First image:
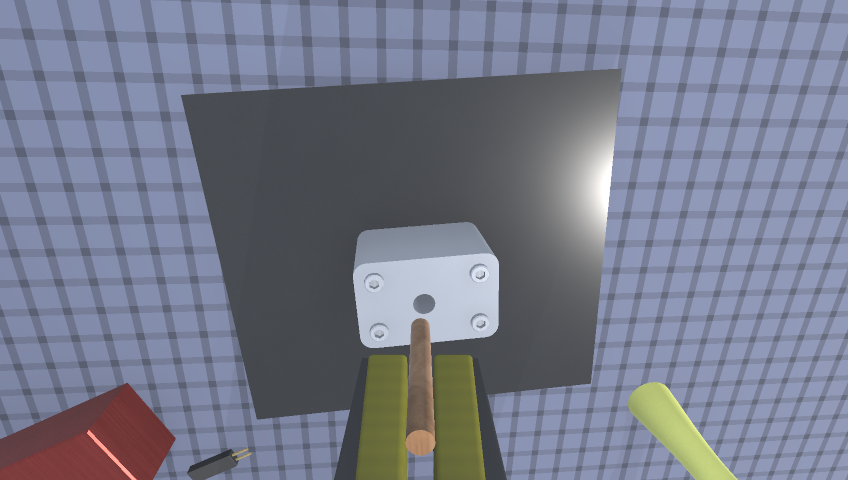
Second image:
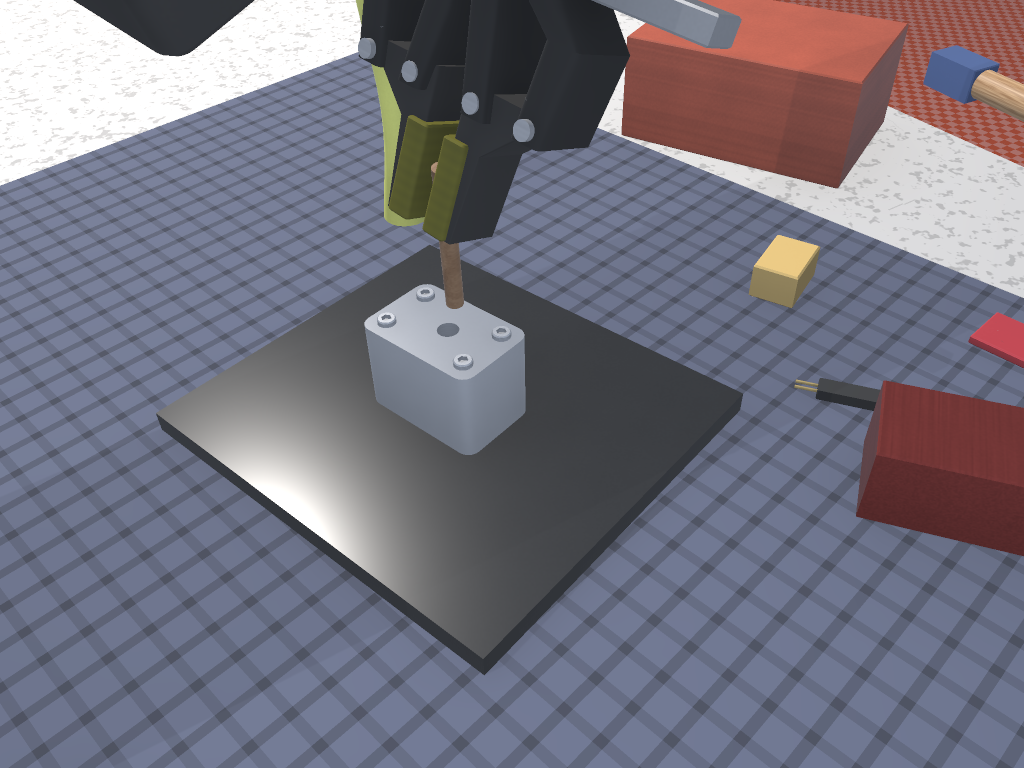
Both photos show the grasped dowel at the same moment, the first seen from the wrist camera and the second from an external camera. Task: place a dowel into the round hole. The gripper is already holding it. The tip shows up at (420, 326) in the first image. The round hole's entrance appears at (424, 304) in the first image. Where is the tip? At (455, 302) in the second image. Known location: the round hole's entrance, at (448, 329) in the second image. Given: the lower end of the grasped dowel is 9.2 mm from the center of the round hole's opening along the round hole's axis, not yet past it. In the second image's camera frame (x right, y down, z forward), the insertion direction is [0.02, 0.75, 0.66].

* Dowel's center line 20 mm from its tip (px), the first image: (420, 367)
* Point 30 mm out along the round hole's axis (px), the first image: (438, 371)
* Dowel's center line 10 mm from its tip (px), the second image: (452, 274)
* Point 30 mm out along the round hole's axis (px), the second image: (440, 235)
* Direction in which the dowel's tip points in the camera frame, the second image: [0.03, 0.65, 0.76]
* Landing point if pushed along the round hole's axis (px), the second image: (457, 329)
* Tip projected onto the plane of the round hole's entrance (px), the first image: (417, 309)
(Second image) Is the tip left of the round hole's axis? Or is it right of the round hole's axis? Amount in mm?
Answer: 2.4 mm right
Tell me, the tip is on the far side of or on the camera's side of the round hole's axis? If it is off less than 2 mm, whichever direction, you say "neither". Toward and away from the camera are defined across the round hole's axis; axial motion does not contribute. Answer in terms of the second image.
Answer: neither
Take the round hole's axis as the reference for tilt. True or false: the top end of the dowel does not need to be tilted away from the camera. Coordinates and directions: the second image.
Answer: False
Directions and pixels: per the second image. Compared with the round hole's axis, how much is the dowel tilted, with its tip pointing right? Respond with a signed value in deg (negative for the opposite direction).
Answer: 1
